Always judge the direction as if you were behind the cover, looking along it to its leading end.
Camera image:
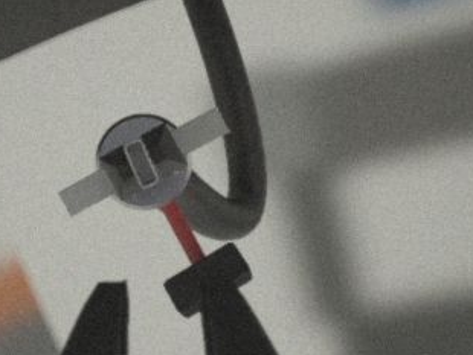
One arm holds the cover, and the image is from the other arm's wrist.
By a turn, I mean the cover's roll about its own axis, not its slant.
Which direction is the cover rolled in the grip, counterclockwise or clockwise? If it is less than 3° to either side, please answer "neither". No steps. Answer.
counterclockwise
